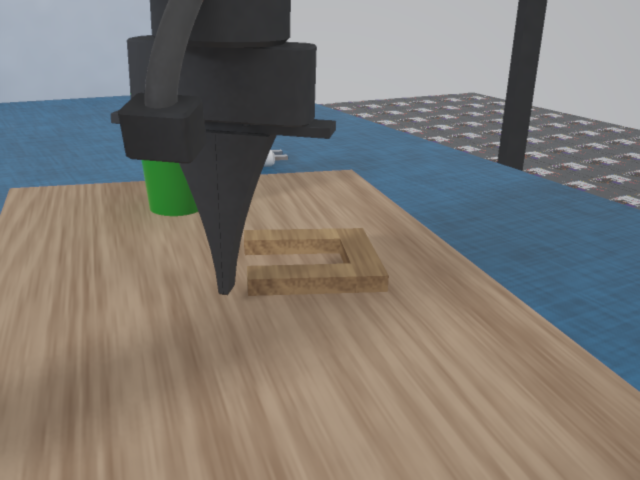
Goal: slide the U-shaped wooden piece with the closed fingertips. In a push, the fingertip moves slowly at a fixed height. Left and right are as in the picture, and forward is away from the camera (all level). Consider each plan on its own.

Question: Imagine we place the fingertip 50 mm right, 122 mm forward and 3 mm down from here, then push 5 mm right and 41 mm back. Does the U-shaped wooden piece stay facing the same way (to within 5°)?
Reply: Yes

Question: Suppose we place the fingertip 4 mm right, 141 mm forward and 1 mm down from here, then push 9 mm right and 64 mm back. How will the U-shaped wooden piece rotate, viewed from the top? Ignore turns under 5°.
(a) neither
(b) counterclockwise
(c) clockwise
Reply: b

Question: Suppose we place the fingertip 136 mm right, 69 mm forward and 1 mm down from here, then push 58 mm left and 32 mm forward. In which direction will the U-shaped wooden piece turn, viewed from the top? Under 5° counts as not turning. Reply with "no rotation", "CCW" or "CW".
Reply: CCW

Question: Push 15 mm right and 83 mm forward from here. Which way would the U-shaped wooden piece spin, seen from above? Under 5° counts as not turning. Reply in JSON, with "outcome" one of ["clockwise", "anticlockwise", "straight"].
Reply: {"outcome": "clockwise"}
